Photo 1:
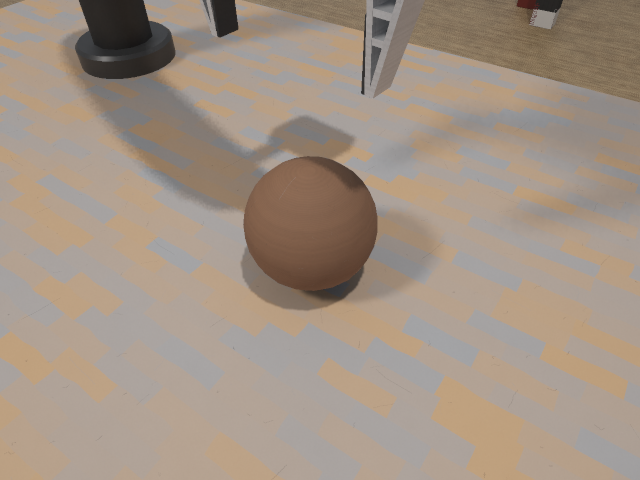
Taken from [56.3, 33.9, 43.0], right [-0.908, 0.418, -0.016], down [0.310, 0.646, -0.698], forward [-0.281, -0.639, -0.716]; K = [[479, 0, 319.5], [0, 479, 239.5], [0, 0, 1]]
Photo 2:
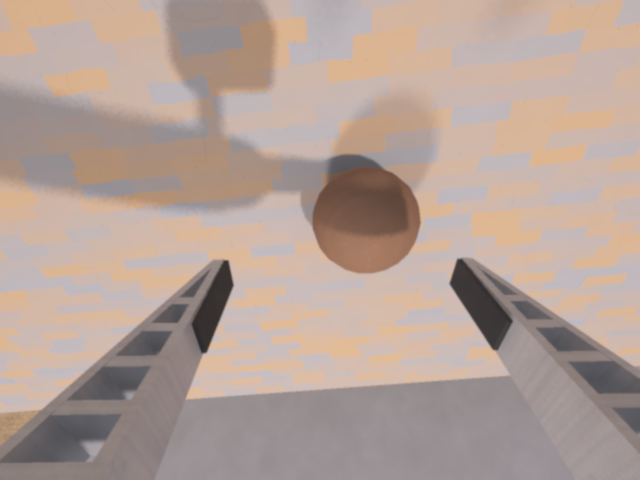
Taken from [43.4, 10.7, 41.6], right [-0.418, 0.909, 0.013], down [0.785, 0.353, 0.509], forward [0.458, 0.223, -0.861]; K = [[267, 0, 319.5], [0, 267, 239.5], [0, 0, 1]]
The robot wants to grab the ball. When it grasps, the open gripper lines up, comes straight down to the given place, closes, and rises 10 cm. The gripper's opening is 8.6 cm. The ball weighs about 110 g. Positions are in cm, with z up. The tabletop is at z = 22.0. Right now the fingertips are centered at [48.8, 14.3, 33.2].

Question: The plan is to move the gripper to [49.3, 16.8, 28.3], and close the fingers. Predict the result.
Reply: It slips out of the fingers as they lift.

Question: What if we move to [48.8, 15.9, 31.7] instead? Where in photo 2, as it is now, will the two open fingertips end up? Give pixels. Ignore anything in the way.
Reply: [276, 263] and [466, 262]

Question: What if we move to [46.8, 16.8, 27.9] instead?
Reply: [312, 201] and [469, 200]
